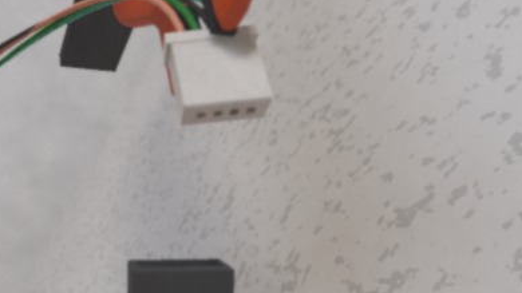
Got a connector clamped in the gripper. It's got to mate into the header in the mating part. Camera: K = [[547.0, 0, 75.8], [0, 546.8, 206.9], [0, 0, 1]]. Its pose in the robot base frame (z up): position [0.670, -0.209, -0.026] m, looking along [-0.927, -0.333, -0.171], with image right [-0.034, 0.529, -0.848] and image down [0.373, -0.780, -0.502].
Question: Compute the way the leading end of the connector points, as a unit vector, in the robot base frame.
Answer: [0.76, -0.49, -0.43]
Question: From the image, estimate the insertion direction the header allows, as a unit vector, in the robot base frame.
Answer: [0.28, -0.80, -0.53]
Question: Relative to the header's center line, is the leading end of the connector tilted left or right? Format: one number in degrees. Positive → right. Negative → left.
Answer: 11
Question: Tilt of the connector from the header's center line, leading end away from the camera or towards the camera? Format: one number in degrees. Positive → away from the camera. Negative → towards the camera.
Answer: -32
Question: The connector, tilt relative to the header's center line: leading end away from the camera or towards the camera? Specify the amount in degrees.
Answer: 32° towards
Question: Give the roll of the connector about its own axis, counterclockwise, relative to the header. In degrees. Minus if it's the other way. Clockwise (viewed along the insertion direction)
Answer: -3
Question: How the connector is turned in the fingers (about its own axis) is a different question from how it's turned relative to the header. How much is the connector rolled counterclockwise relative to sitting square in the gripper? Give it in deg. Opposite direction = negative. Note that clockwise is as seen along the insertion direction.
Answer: -16
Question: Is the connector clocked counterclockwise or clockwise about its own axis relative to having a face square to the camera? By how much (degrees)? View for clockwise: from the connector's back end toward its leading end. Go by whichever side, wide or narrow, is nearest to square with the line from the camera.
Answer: 18° counterclockwise
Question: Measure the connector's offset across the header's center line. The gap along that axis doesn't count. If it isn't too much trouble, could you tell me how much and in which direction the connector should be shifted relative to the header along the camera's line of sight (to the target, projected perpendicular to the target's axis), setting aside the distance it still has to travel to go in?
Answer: 2.0 mm away from the camera
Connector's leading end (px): [226, 112]
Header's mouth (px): [178, 263]
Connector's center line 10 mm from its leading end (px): [213, 62]
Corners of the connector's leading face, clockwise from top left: [184, 106], [273, 97], [265, 118], [181, 126]
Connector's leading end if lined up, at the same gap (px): [179, 114]
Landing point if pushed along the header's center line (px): [223, 267]
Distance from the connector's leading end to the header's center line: 7.2 mm
